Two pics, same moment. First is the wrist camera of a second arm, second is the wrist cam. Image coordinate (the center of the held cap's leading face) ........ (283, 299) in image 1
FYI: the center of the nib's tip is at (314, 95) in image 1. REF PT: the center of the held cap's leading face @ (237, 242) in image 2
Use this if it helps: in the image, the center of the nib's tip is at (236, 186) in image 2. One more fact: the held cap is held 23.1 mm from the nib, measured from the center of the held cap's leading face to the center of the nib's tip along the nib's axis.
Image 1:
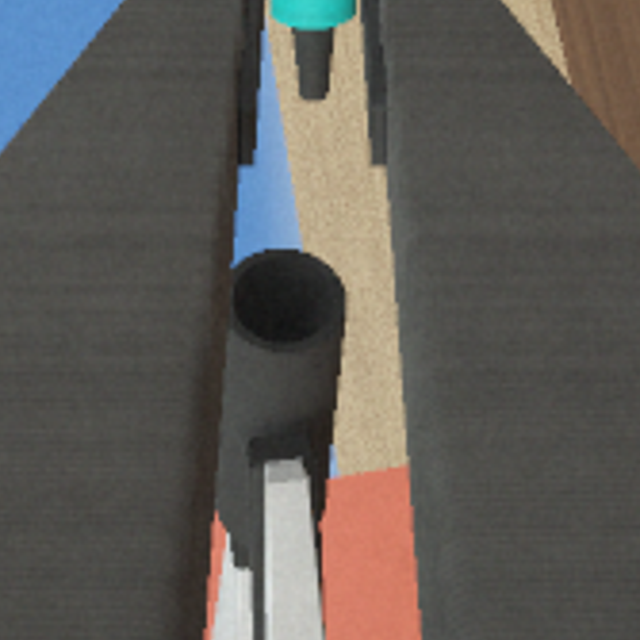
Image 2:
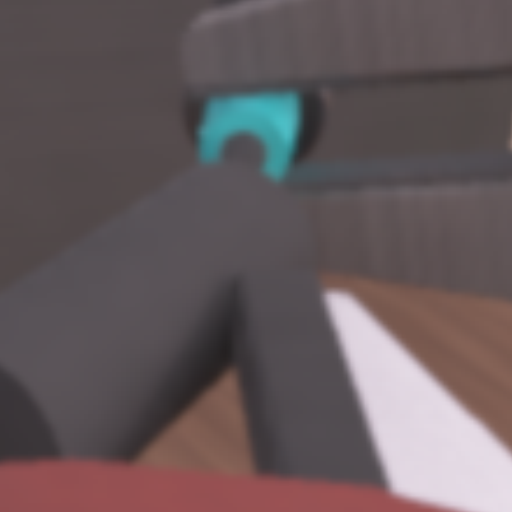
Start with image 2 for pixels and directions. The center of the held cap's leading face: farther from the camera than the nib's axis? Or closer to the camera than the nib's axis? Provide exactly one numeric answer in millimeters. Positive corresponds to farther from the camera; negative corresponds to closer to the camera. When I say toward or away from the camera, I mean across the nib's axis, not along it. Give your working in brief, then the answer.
Image 2: leading end at (237, 242), nib at (236, 186)
Image 1: leading end at (283, 299), nib at (314, 95)
Let g be the gap along the axis, d the offset away from image 2's camera, and s the offset to the right in image 2
s ≈ 1.0 mm
In image 2 it looks 4.4 mm out along the axis: 0.35 g + 0.94 d - 0.01 s = 4.4
In image 1 it looks 21.7 mm out along the axis: 0.89 g - 0.14 d + 0.43 s = 21.7
Solving: g = 23.3 mm, d = -4.0 mm
So: -4.0

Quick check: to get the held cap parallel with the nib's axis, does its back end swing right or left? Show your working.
Leading end at (237, 242)
30 mm back along its center line: (48, 390)
If it were straight, that would be at (202, 422)
The difference has a component of 158.4 px left
At about 15.47 px/mm, that's 158.4 / 15.47 = 10.2 mm
Its back end leans asin(10.2 / 30) = 20° that way, so its leading end points right
So: right
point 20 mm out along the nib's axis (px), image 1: (315, 261)
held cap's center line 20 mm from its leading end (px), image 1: (276, 405)
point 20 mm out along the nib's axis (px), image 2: (219, 269)
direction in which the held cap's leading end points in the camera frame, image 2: [0.51, -0.15, 0.85]
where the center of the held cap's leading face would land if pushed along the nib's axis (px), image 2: (255, 149)
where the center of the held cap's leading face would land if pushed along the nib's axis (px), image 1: (279, 105)
